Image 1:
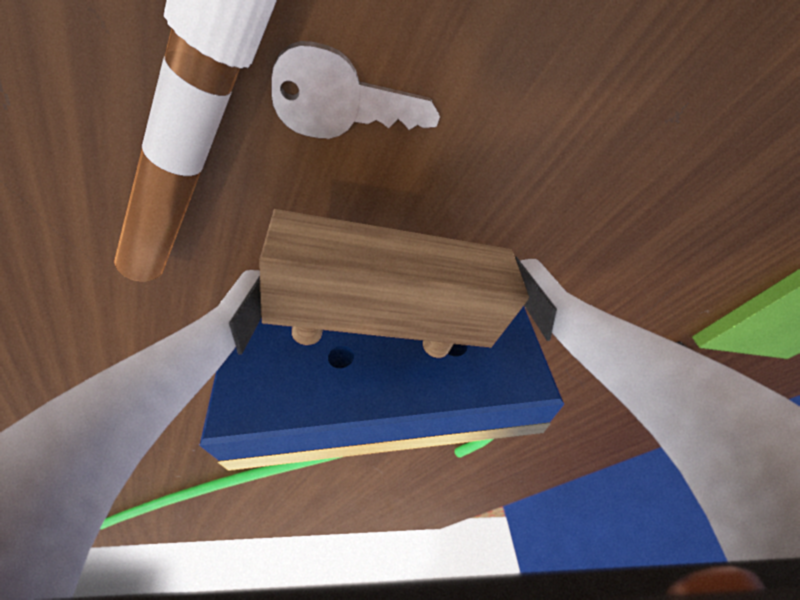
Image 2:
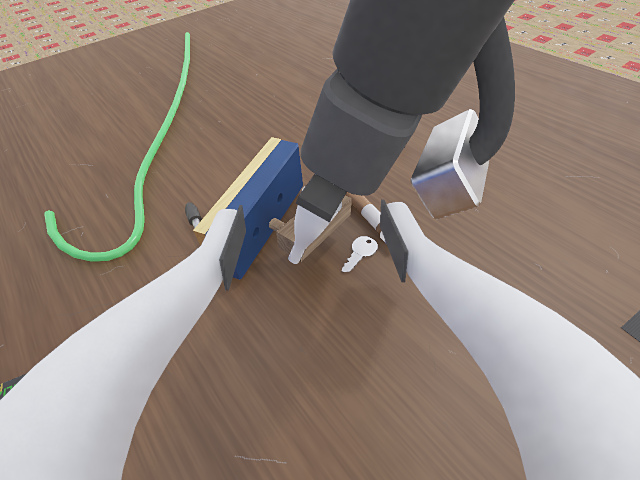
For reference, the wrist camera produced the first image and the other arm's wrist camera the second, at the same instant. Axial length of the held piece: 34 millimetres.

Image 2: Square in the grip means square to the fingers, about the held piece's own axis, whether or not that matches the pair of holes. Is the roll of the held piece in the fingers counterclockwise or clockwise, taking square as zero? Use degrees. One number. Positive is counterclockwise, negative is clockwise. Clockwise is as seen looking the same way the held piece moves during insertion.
0
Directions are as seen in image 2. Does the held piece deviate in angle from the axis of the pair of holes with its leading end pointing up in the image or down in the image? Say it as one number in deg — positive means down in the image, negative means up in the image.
-12
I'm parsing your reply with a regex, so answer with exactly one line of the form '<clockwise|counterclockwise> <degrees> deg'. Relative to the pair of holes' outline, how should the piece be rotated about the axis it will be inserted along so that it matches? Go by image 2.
counterclockwise 4 deg
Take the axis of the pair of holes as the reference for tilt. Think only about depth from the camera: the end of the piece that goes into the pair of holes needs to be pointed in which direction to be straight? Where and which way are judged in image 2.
Toward the camera
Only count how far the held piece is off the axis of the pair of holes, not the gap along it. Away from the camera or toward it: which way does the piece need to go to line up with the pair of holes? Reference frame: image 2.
toward
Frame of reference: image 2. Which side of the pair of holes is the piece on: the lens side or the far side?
the far side
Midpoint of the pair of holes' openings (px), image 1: (398, 351)
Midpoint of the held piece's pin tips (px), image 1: (373, 340)
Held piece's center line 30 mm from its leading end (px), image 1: (398, 267)
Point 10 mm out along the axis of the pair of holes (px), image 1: (398, 333)
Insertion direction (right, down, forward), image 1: [0.01, 0.63, 0.78]
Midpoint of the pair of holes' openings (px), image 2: (268, 215)
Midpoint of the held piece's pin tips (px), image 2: (289, 208)
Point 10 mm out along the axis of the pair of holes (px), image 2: (280, 218)
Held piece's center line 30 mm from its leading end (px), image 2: (322, 226)
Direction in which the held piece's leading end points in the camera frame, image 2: [-0.79, -0.45, 0.42]
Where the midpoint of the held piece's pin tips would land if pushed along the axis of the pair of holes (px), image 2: (272, 203)
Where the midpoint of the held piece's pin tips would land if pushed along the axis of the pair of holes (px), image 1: (376, 365)
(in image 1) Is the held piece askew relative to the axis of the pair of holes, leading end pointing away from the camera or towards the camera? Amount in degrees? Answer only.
Towards, 1°
